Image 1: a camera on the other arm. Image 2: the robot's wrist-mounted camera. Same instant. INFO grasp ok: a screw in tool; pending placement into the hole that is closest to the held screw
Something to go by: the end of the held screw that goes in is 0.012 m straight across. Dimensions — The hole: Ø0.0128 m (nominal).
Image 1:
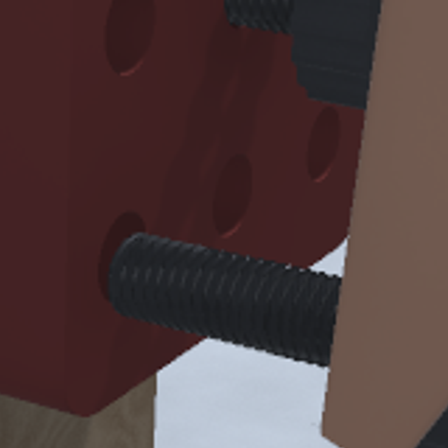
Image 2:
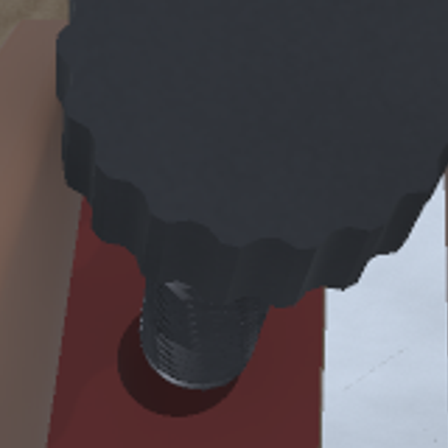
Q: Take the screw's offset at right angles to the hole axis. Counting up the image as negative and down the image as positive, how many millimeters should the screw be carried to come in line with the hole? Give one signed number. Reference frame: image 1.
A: -2 mm
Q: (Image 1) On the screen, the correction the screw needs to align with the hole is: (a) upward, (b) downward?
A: (a) upward
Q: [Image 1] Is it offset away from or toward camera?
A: Toward
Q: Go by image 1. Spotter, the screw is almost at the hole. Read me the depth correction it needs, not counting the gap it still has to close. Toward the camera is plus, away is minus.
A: -1 mm
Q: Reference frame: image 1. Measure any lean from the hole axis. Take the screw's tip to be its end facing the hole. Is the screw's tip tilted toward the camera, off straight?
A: No.
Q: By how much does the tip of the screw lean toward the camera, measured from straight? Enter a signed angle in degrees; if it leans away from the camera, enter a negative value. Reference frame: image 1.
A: -9°
